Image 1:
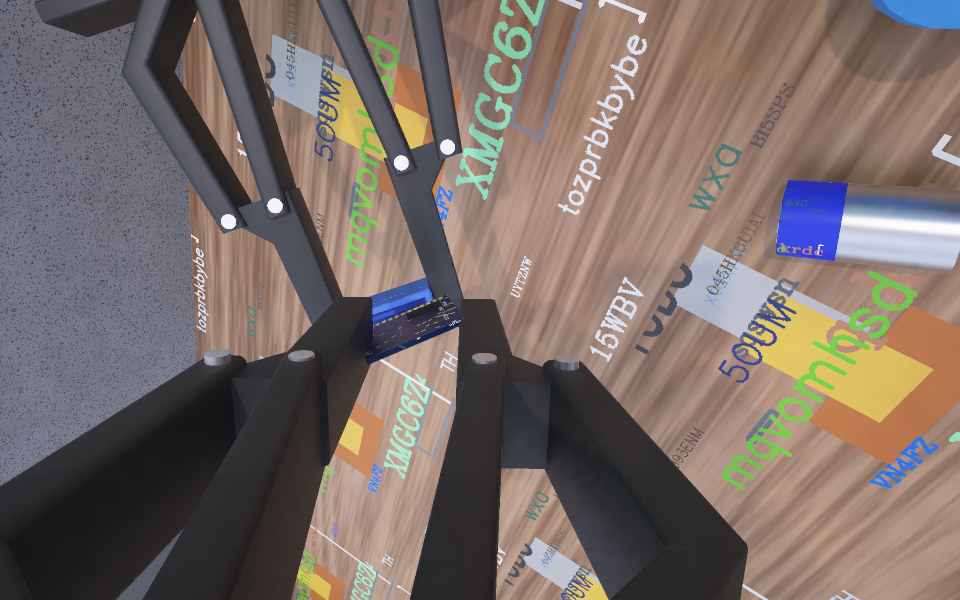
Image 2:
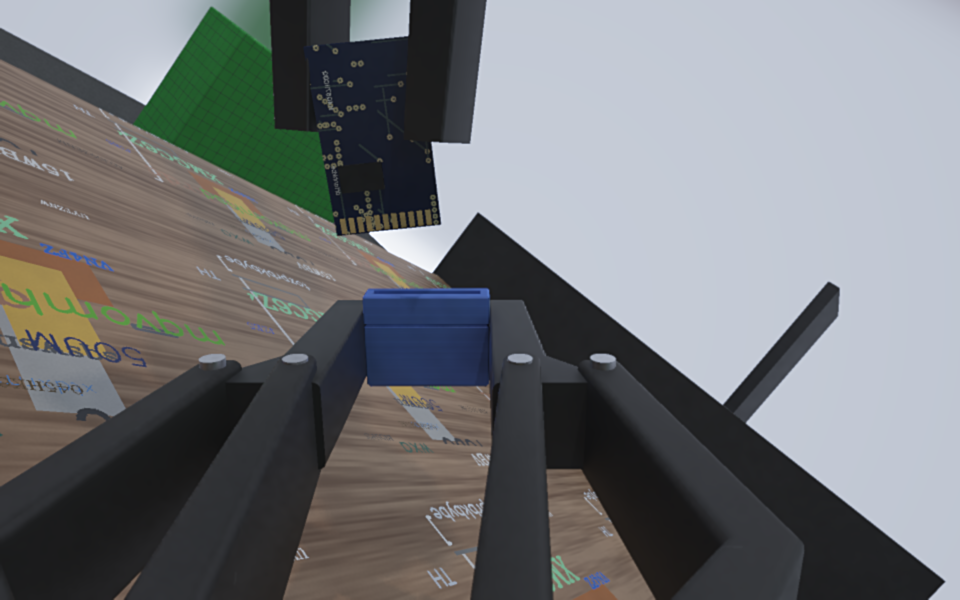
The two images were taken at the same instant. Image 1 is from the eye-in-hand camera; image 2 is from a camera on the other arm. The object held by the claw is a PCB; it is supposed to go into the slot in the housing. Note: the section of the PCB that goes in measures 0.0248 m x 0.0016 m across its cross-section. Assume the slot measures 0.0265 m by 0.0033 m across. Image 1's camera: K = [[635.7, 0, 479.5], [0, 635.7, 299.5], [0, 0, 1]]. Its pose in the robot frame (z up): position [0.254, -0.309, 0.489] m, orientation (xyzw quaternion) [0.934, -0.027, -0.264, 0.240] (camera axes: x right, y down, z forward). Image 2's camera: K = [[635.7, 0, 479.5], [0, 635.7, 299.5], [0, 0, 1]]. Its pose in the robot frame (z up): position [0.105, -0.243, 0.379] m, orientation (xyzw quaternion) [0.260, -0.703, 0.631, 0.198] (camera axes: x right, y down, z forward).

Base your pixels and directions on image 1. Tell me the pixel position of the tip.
(408, 313)
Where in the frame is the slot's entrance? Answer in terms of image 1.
(387, 315)
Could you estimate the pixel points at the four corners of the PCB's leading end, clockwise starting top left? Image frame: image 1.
(368, 326), (446, 294), (448, 299), (370, 331)
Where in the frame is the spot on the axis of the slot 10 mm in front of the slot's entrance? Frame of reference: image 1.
(385, 322)
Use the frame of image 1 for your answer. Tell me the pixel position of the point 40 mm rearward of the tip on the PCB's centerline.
(416, 339)
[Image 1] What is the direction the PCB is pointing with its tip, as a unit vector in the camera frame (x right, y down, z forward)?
[-0.15, -0.14, 0.98]
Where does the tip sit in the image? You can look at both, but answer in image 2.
(389, 230)
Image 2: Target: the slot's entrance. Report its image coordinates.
(426, 292)
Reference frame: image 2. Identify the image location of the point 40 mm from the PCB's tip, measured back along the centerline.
(362, 49)
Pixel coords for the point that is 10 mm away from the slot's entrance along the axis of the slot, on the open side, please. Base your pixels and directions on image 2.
(425, 252)
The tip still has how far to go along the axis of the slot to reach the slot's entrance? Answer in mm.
15.9 mm
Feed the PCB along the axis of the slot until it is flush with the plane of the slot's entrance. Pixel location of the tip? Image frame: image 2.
(392, 294)
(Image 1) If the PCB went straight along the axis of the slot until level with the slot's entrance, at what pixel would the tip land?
(410, 301)
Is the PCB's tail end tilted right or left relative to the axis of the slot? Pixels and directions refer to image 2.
left
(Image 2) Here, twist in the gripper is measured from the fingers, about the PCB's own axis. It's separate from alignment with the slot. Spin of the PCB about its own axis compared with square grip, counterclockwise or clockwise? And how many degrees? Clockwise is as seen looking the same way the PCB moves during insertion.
counterclockwise, 22.8°
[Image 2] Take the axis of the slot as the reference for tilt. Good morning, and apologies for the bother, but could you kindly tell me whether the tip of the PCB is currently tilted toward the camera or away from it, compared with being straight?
Away
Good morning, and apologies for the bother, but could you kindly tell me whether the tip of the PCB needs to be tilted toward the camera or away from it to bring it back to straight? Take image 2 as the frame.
Toward
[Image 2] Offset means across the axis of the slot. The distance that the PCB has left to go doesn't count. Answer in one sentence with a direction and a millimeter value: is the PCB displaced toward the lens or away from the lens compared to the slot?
It is displaced 0.8 mm toward the lens.
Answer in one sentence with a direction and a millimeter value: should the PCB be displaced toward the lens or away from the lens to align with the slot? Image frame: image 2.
It should be displaced 0.8 mm away from the lens.
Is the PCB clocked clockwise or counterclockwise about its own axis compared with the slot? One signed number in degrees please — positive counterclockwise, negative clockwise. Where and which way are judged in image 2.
2.8
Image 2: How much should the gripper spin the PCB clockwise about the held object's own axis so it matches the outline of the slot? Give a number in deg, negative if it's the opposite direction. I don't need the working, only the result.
2.8
